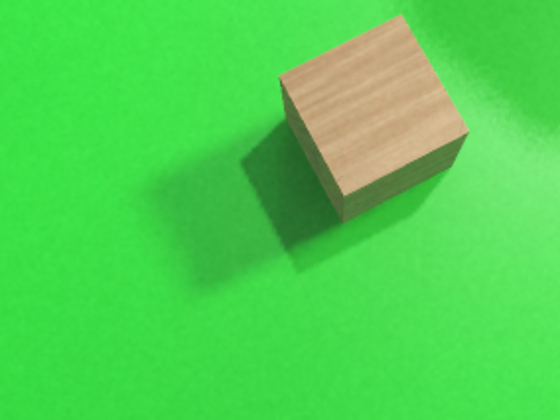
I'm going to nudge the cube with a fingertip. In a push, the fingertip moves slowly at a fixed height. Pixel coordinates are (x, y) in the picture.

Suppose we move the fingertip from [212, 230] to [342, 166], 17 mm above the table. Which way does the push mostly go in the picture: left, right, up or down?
right

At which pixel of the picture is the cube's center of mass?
[370, 123]

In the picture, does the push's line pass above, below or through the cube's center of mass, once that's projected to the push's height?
Below it

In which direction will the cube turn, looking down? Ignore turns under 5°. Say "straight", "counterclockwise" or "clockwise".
counterclockwise
